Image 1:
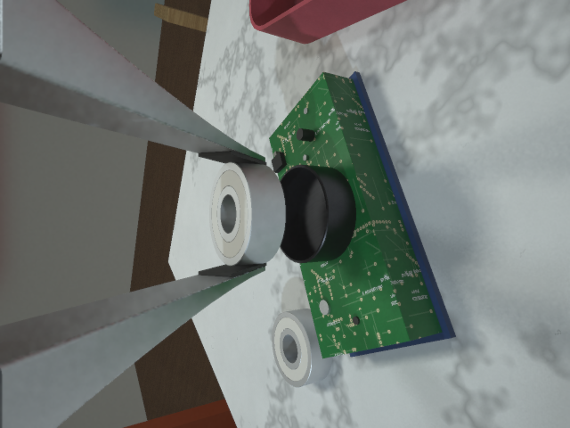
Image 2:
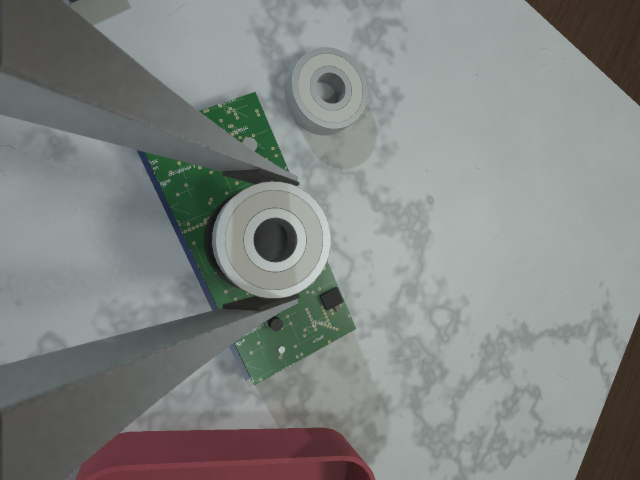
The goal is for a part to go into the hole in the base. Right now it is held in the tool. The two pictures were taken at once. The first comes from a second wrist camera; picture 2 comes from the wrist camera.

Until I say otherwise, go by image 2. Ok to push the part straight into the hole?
Yes. It's lined up and straight, so guide it straight in.

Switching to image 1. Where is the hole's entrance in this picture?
(297, 213)

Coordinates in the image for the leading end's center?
(259, 213)

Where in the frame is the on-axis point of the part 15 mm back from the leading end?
(229, 213)

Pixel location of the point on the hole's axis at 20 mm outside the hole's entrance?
(261, 213)

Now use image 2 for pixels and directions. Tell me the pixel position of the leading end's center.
(267, 240)

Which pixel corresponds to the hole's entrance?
(258, 240)

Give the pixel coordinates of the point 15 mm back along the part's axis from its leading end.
(275, 240)

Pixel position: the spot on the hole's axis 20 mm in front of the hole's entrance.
(267, 240)

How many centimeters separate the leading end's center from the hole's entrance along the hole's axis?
2.13 cm

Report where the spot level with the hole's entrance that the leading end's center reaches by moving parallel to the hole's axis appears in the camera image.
(258, 240)

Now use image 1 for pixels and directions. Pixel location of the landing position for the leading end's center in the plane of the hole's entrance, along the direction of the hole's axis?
(297, 213)
